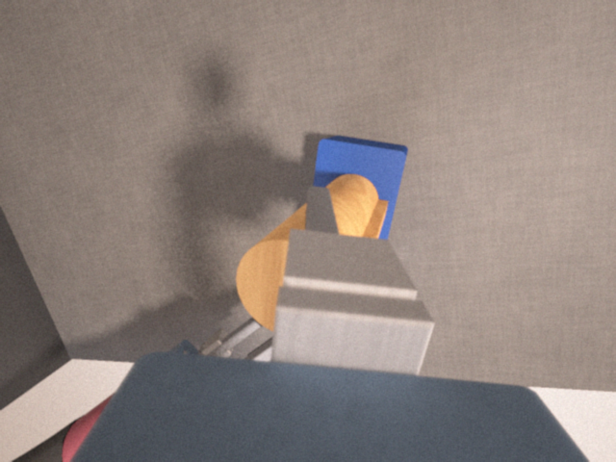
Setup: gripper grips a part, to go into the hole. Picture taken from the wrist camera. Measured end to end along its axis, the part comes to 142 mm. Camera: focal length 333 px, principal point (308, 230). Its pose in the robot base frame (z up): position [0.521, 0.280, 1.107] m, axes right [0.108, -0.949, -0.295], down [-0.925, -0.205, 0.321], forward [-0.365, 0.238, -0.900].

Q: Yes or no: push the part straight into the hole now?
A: Yes. It's lined up and straight, so guide it straight in.
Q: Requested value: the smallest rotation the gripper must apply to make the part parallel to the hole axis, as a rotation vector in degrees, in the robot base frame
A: [0, 0, 0]
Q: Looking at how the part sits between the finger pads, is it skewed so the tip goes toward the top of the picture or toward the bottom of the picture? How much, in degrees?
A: 0°
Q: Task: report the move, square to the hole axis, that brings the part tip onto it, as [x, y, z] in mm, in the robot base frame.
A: [0.0, 0.1, 0.0]
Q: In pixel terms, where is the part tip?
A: (351, 200)
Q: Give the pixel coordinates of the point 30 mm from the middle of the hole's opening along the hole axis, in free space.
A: (343, 211)
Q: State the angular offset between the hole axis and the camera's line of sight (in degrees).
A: 17°
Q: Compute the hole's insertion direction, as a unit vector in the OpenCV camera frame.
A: [0.30, -0.32, 0.90]
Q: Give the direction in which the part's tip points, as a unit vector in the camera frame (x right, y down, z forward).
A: [0.29, -0.32, 0.90]
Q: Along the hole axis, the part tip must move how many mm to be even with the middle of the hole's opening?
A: Can't tell exactly at this size: probably 0 to 12 mm. A closer look would help.
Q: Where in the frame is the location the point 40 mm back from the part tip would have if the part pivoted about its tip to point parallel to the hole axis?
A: (340, 215)
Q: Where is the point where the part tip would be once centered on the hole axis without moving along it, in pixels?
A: (351, 200)
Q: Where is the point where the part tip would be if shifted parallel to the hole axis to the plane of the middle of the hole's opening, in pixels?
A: (351, 200)
